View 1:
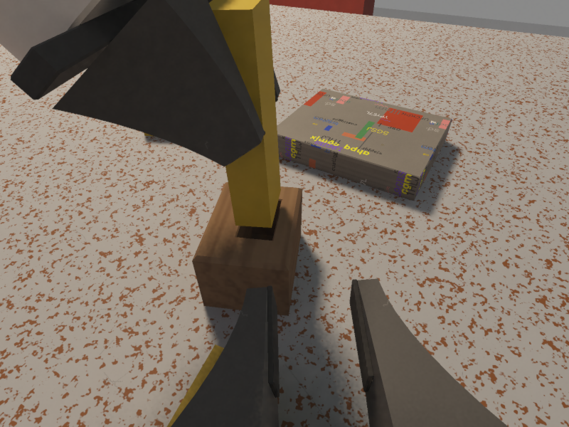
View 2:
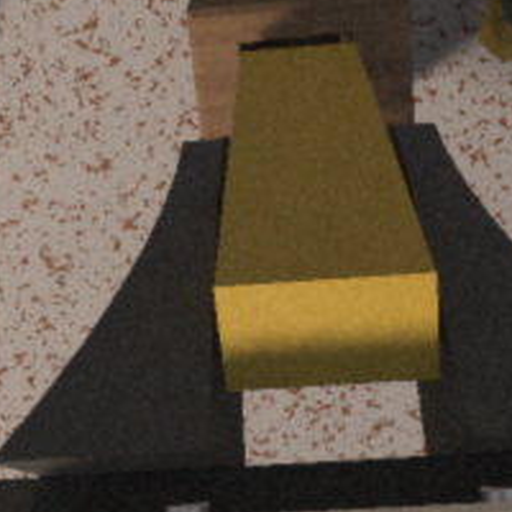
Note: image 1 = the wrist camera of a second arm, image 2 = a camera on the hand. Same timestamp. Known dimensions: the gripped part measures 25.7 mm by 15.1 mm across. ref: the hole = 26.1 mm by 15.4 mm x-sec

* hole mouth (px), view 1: [260, 217]
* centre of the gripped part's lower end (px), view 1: [259, 206]
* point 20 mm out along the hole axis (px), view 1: [257, 181]
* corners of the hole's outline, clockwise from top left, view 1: [249, 197], [281, 199], [272, 239], [236, 236]
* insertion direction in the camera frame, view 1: [0.01, 0.74, 0.67]
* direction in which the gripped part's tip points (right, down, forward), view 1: [0.04, 0.77, 0.64]
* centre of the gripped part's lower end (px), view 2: [300, 78]
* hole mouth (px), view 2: [298, 69]
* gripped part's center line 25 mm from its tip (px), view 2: [305, 128]
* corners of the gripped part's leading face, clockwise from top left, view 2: [240, 51], [355, 42], [358, 104], [247, 113]
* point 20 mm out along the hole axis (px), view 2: [305, 101]
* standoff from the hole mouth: 6.1 mm
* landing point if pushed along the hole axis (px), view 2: [298, 69]
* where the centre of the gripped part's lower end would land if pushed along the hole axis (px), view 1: [260, 217]

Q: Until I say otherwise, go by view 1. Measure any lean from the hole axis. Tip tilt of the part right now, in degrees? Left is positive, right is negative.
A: -2°

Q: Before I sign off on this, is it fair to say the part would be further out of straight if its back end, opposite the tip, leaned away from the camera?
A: Yes

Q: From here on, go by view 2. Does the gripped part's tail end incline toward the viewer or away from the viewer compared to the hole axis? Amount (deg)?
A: 2° away
